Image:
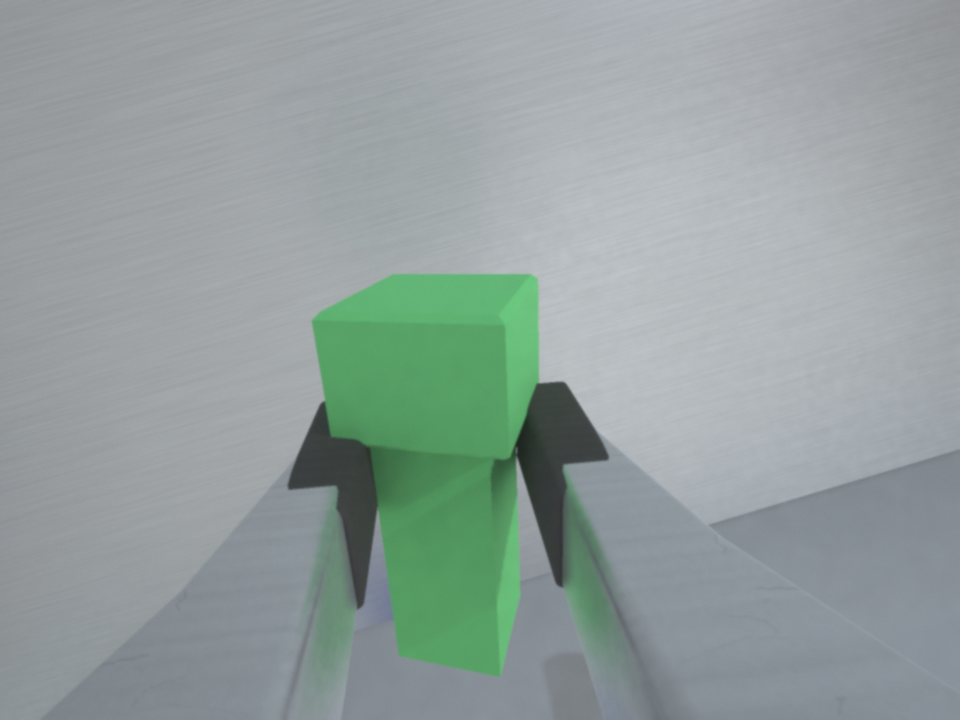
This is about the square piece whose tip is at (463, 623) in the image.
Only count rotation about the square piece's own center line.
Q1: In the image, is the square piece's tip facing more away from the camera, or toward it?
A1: away
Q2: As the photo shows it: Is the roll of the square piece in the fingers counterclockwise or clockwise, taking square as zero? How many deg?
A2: 20° clockwise
